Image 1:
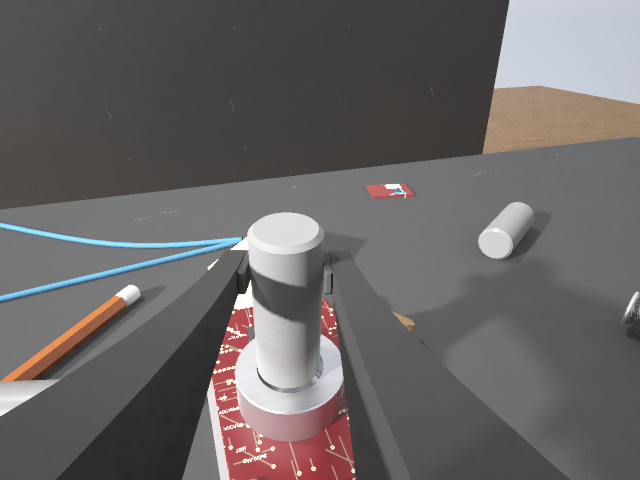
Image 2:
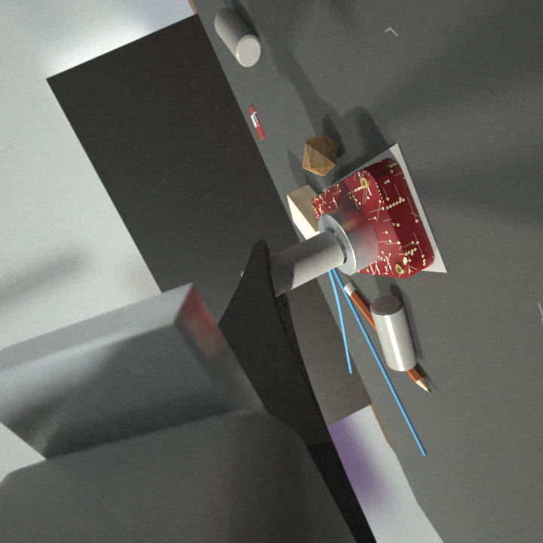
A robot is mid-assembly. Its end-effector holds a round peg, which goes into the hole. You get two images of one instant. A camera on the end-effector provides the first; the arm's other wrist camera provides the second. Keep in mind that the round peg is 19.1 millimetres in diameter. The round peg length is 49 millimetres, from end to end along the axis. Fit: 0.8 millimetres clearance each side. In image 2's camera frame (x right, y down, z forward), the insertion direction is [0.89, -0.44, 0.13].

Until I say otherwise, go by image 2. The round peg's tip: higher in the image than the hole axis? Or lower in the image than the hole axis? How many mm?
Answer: lower, 0.5 mm
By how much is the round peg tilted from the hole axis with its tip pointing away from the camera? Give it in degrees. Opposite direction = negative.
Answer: 0
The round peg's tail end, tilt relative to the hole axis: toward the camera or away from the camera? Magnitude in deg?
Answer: 0°
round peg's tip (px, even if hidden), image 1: [288, 365]
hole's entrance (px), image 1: [290, 365]
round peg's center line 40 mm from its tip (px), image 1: [286, 259]
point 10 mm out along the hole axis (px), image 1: [289, 342]
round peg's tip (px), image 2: [335, 246]
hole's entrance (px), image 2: [335, 245]
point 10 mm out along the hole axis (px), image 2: [318, 253]
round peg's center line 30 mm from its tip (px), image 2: [283, 272]
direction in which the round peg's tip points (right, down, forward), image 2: [0.89, -0.44, 0.12]
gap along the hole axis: 0.2 mm
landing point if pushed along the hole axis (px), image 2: [335, 246]
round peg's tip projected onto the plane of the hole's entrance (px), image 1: [288, 366]
